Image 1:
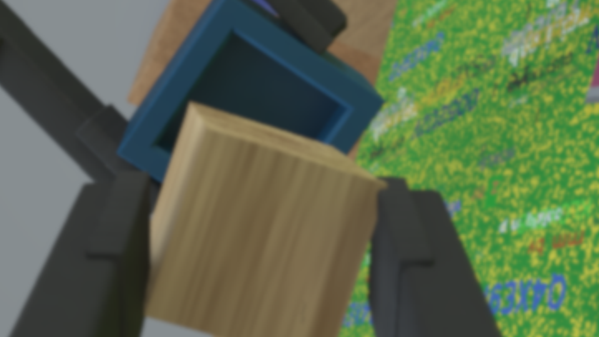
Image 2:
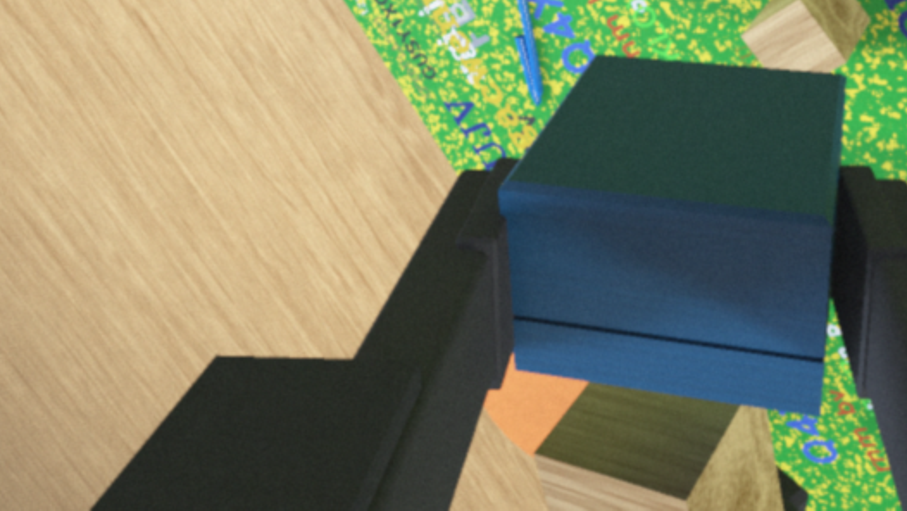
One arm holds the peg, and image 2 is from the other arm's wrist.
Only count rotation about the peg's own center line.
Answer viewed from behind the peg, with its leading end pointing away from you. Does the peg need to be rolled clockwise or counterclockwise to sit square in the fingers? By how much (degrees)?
Counterclockwise, 17.1 deg
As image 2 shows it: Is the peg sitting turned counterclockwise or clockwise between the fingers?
Counterclockwise
